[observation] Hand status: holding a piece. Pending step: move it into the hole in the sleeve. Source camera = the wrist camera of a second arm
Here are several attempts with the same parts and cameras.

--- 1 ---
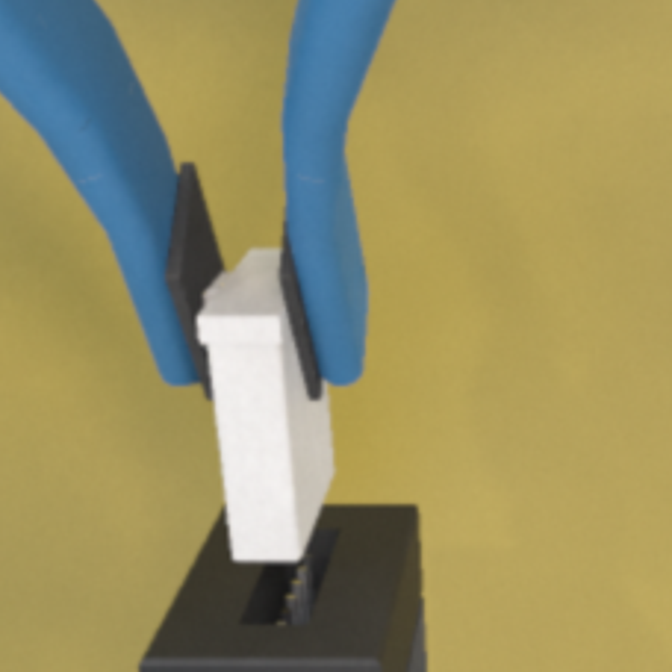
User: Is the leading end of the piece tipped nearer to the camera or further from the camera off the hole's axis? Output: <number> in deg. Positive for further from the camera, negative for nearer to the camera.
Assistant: 0
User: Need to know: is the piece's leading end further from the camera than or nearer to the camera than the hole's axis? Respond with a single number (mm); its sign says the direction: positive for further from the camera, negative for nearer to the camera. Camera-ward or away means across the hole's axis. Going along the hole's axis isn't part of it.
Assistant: 0.0
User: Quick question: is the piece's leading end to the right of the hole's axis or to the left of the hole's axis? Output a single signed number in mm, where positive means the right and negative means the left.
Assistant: 0.0
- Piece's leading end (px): (287, 515)

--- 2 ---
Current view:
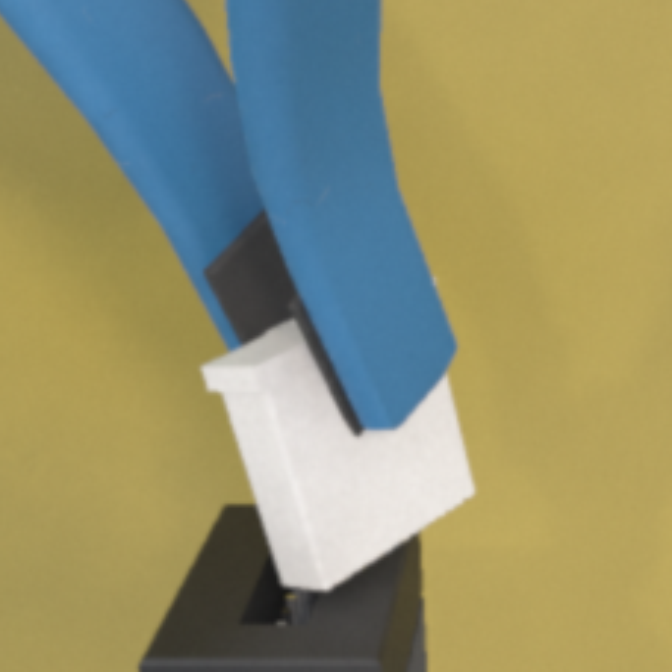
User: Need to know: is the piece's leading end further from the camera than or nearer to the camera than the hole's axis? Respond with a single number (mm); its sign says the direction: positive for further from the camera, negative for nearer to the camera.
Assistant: 2.6
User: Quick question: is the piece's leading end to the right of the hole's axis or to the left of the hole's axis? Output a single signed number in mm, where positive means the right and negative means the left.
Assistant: 8.1
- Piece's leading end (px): (382, 539)

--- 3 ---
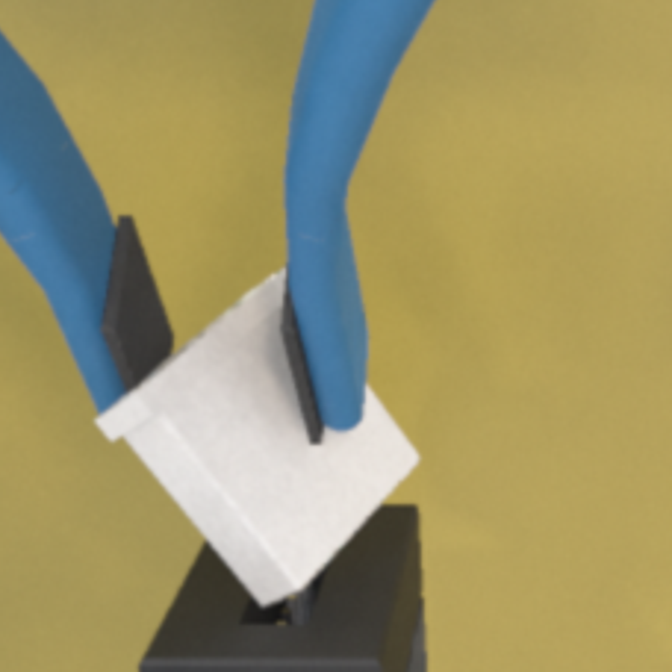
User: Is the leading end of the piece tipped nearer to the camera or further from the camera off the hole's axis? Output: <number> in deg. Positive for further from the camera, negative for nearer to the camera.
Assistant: -9
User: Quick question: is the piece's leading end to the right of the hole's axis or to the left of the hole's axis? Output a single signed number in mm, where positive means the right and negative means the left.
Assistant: 4.8
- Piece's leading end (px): (345, 531)

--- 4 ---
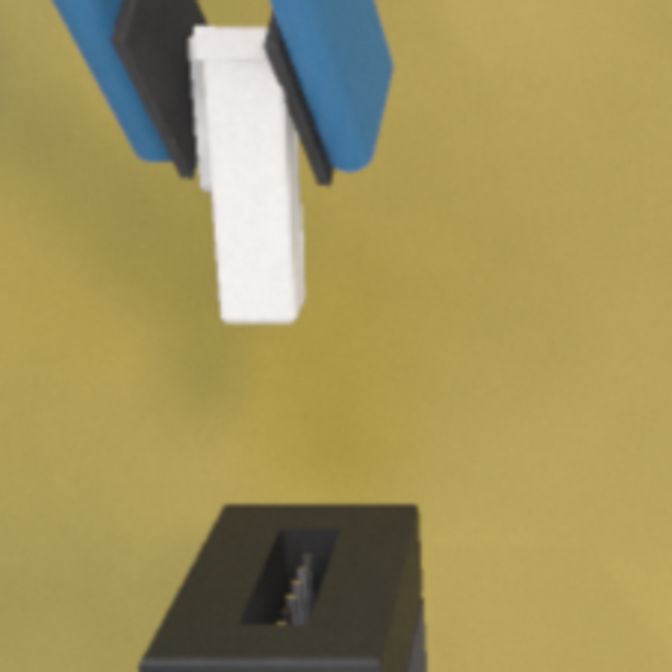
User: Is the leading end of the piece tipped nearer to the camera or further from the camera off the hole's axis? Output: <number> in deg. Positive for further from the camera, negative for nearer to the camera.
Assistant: -9
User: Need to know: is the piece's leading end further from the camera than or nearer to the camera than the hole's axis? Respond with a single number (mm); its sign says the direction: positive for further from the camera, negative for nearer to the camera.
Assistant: 0.0
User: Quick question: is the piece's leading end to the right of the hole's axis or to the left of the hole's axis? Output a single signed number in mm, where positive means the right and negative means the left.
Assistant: 0.0
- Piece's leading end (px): (267, 309)

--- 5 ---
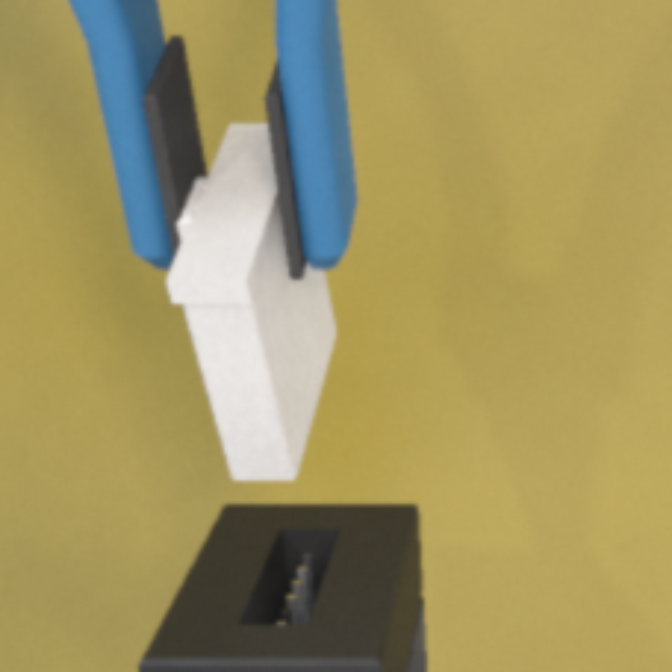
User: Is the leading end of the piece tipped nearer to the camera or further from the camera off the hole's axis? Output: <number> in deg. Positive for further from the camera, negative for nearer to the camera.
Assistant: 19
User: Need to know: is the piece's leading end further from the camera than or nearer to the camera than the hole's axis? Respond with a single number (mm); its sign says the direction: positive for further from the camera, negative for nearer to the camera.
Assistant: 7.2
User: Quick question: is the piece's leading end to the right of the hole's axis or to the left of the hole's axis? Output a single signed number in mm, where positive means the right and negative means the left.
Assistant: 0.9
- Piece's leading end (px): (287, 404)

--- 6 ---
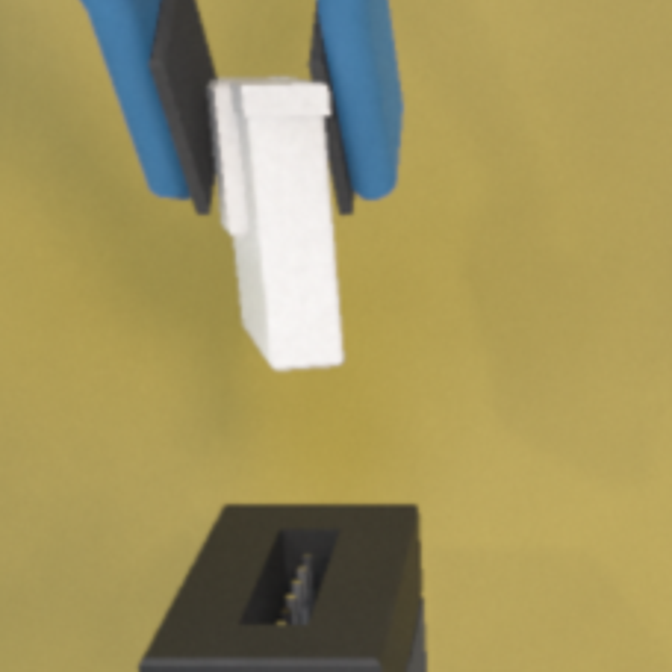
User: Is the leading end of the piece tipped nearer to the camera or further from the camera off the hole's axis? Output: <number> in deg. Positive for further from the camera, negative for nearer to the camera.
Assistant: -5
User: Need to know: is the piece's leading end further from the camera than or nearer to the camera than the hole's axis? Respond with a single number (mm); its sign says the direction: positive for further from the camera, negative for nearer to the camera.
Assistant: 0.7
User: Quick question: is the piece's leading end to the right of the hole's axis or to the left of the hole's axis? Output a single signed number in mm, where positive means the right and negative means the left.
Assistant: 1.6
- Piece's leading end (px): (290, 345)

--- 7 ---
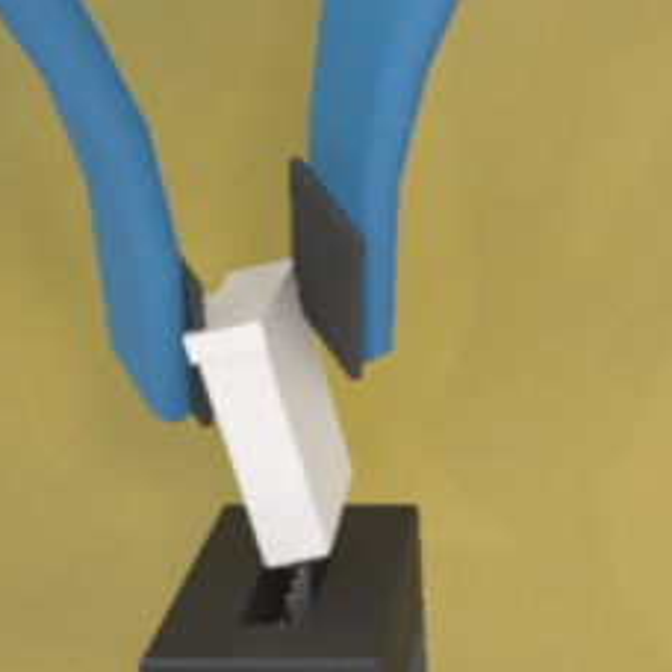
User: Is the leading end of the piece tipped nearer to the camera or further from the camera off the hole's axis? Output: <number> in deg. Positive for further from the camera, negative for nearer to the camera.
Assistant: -2
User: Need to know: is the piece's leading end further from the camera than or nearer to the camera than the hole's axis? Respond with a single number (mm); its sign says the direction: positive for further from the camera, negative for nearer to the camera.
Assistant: 3.3
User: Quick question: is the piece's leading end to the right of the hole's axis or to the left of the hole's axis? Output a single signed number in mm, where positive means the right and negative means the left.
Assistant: 2.2
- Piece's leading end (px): (312, 518)

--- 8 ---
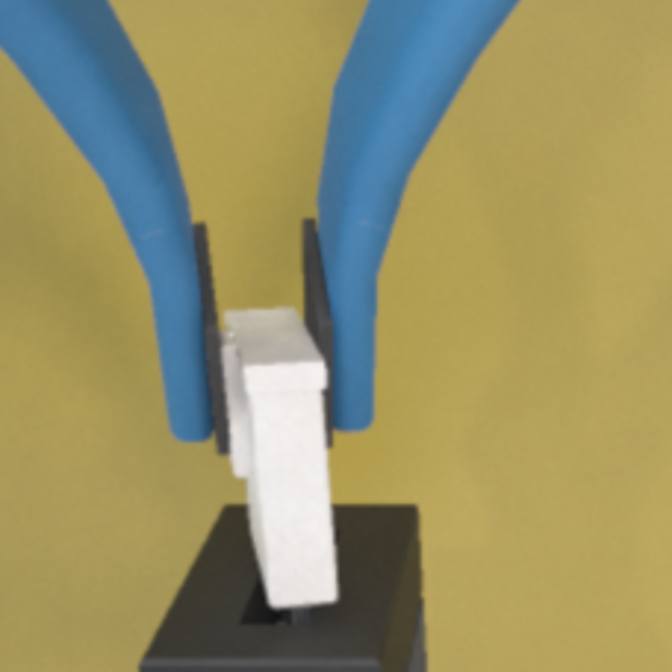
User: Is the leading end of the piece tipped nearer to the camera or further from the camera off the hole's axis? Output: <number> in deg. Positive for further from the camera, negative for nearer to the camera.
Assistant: -4
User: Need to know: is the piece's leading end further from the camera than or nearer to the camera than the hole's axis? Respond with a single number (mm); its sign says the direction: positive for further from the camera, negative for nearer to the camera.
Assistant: 0.0
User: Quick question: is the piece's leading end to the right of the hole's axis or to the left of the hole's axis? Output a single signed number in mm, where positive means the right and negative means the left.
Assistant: 0.0
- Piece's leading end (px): (292, 565)
